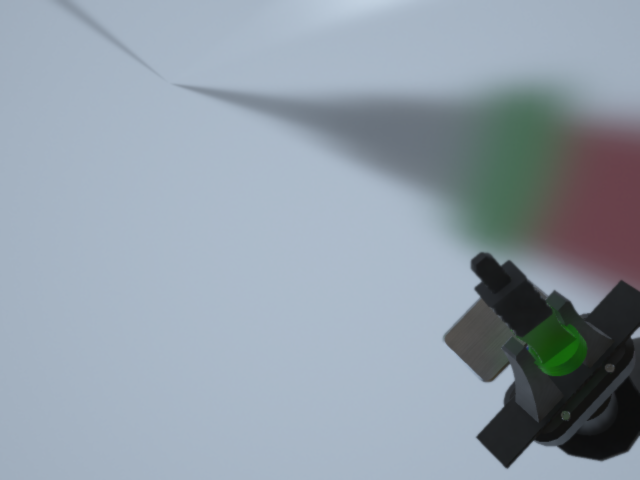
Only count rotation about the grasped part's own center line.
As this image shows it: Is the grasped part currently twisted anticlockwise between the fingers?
no
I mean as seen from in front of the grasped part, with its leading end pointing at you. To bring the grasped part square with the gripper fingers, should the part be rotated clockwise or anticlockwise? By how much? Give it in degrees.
10.7° anticlockwise
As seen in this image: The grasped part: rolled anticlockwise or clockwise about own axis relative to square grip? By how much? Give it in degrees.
10.7° clockwise
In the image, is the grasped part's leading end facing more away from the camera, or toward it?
toward
